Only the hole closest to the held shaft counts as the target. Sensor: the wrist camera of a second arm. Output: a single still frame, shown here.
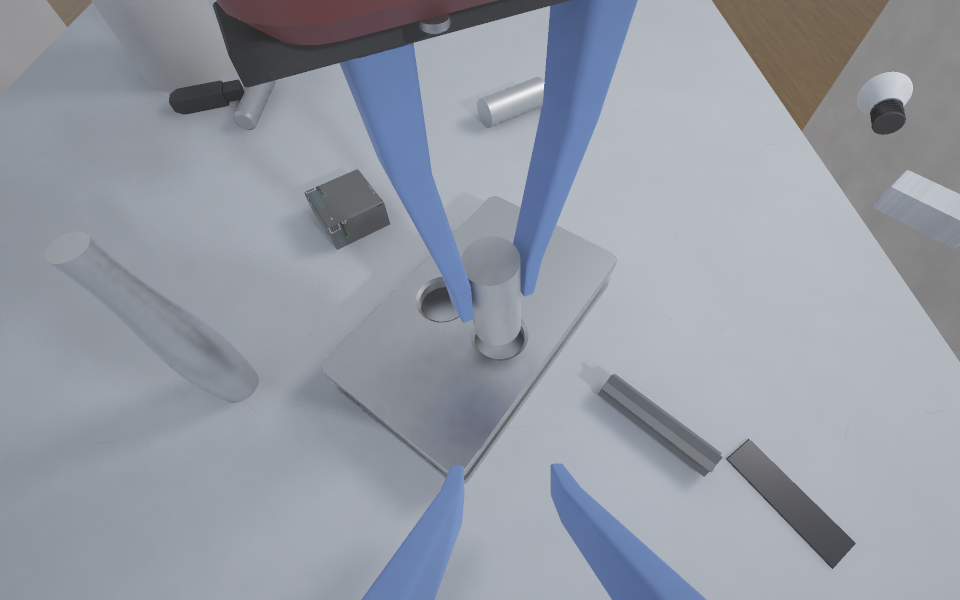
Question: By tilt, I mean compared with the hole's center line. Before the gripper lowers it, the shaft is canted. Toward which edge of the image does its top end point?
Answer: Left

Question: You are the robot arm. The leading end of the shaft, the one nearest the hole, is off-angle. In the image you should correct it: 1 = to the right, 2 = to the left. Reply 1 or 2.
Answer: 2

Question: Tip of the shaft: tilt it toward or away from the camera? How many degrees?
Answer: Toward, 3.5°

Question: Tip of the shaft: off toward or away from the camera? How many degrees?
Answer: Away, 3.5°

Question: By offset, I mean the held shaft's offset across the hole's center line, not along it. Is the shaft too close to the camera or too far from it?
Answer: Too close

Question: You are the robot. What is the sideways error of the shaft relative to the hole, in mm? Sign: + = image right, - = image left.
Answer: -1 mm
